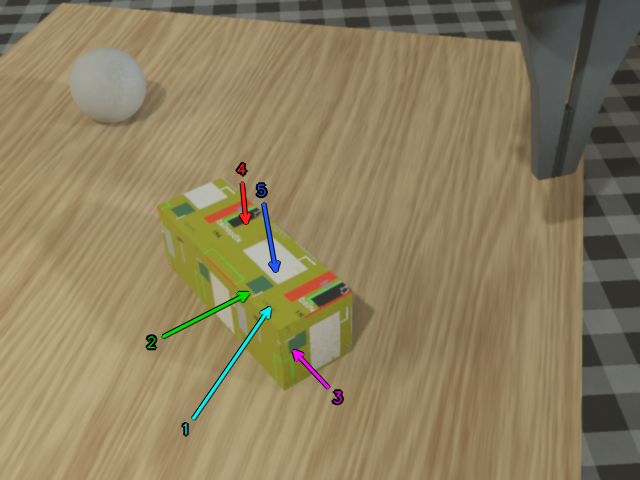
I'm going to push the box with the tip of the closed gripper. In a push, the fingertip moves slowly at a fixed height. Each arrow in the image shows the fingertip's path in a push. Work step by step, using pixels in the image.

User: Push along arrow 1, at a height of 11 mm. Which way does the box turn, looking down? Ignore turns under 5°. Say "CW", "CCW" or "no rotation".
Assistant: Center of mass: [251, 276]
Path: [193, 418] to [269, 308]
Looking along the push, its line passes 13 mm right of the center of mass.
Pushing on the right turns it counterclockwise.
Answer: CCW
